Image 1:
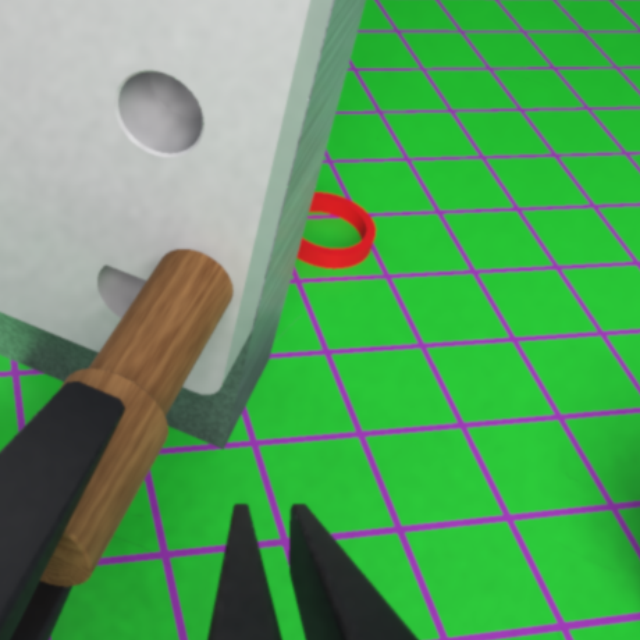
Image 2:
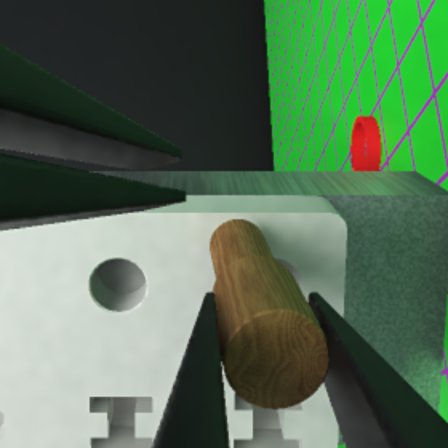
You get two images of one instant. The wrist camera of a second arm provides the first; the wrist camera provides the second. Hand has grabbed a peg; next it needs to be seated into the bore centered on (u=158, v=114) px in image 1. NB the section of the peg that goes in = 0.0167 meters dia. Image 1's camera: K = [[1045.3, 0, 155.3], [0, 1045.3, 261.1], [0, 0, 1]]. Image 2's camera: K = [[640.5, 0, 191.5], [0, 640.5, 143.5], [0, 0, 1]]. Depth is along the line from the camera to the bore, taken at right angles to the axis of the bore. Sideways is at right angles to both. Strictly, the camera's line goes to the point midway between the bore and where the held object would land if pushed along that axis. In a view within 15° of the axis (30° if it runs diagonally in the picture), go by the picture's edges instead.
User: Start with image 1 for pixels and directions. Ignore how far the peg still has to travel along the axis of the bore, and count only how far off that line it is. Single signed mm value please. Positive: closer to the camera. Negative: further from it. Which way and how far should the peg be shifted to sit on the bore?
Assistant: 28.9
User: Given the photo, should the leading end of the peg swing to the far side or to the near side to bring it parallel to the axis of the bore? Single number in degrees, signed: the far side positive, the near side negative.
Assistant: 2.4
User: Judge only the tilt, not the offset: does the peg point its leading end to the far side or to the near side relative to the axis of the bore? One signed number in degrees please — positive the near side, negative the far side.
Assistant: 2.4
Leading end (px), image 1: [195, 281]
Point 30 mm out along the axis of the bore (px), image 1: [85, 202]
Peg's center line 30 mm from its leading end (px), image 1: [133, 382]
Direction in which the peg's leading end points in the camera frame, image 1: [0.41, -0.61, 0.68]
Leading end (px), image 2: [237, 245]
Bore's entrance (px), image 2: [118, 286]
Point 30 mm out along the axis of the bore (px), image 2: [105, 331]
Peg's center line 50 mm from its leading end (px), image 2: [262, 319]
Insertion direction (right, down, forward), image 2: [0.00, -0.17, 0.99]
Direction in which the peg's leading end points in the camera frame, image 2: [-0.04, -0.17, 0.98]
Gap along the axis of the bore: 0.5 mm
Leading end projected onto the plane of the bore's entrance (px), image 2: [237, 245]
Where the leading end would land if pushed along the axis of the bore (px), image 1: [196, 279]
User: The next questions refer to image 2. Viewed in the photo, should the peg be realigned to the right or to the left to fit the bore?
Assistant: Left
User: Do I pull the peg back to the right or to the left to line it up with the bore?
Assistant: left
